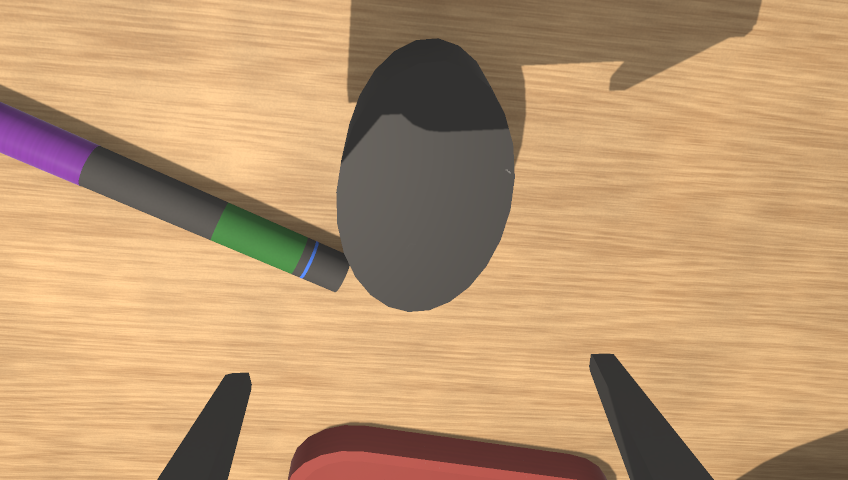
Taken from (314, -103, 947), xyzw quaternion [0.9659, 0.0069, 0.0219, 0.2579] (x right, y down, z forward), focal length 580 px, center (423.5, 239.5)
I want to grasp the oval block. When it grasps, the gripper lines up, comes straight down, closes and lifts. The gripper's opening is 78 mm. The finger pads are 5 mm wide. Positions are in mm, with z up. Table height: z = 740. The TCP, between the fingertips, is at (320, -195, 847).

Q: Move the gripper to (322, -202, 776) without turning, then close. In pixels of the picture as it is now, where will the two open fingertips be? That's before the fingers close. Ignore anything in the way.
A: (306, 246) and (535, 234)

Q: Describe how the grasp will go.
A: The fingers miss it, and close on air.

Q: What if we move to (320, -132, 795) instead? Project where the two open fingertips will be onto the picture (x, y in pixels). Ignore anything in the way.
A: (264, 43) and (573, 30)

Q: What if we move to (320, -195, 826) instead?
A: (267, 322) and (567, 307)

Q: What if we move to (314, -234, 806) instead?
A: (276, 378) and (518, 366)

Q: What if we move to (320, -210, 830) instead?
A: (271, 373) and (562, 357)

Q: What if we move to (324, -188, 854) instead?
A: (259, 377) and (625, 357)
